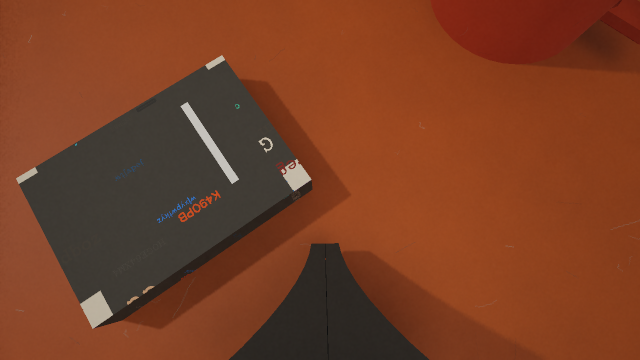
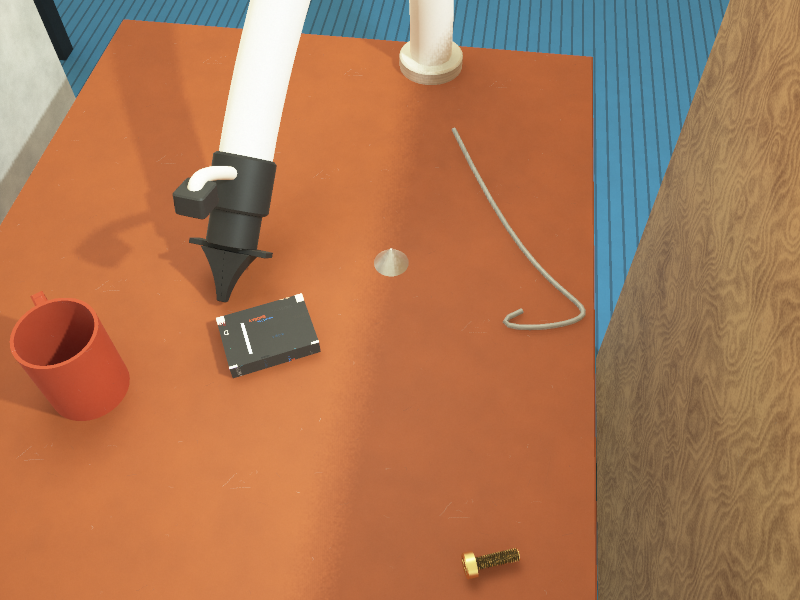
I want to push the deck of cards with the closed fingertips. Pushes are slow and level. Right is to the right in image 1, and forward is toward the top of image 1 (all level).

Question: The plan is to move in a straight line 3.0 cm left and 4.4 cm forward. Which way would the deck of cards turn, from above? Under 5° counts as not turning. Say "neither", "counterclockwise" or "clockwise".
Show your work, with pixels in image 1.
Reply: The push goes from [324, 248] to [255, 143].
In image 1, it goes mostly up.
The center of mass is at [173, 184].
The push's line passes right of the center of mass.
Pushing up, right of the center of mass, turns it counterclockwise.
Answer: counterclockwise

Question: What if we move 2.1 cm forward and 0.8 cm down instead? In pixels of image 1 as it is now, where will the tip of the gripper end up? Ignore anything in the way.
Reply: [324, 200]

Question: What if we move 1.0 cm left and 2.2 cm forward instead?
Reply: [300, 193]
